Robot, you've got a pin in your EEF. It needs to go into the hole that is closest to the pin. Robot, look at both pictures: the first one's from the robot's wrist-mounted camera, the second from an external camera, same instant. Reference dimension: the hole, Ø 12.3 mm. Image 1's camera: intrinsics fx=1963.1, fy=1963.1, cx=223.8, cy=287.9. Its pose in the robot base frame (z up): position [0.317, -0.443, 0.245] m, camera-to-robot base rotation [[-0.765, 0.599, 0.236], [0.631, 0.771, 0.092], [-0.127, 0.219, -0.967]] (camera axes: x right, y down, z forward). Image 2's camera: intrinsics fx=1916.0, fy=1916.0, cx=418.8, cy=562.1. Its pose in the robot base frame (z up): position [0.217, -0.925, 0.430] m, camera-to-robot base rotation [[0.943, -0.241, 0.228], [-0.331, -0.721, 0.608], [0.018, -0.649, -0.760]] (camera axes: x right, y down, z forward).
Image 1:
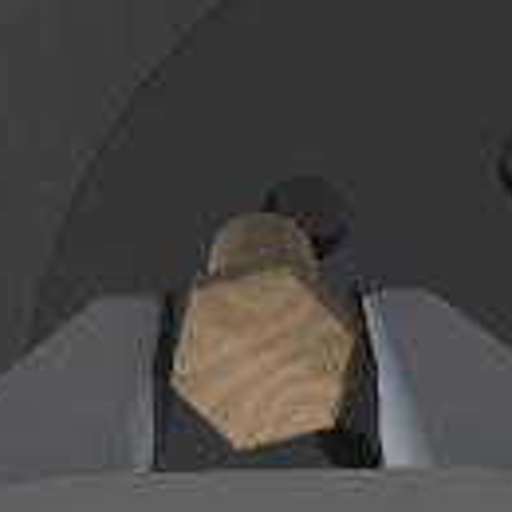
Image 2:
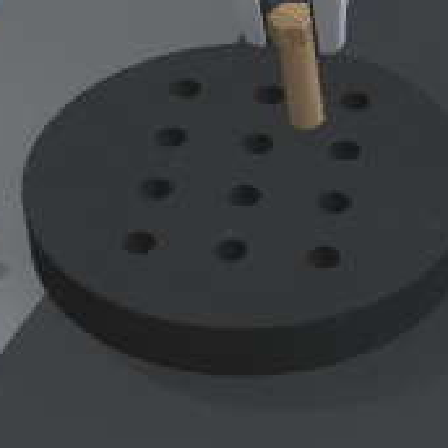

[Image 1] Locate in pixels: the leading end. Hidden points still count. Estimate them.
(262, 259)

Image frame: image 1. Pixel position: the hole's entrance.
(304, 219)

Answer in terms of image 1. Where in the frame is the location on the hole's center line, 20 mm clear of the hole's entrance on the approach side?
(291, 248)

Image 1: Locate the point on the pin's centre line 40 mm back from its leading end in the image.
(264, 360)

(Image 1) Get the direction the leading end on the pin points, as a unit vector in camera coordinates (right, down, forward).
[0.01, -0.23, 0.97]

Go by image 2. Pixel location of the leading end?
(308, 122)

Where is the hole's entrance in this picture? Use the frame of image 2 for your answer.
(323, 257)

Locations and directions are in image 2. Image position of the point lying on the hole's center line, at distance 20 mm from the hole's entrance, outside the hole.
(322, 213)

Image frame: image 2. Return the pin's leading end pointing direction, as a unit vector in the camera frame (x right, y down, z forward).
[0.09, 0.68, 0.73]

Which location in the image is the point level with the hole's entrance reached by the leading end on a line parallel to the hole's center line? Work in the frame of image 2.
(312, 270)

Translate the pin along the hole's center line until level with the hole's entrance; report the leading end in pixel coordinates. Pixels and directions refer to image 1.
(312, 164)

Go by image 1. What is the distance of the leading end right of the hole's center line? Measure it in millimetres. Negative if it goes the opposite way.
1.0

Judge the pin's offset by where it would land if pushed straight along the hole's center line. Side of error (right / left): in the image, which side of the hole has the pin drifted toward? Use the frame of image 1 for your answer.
Right

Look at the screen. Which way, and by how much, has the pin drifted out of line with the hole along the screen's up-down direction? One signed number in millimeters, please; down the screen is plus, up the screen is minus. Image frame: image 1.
-7.6 mm

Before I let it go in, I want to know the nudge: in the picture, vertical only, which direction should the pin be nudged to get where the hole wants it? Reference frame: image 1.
Down

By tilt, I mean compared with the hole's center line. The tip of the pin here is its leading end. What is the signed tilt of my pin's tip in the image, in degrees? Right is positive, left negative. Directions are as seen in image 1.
-7°

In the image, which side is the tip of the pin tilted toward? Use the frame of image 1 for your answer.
Left

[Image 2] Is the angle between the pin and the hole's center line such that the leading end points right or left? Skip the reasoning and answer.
right

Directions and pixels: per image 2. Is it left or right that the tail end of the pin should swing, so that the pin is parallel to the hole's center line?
right
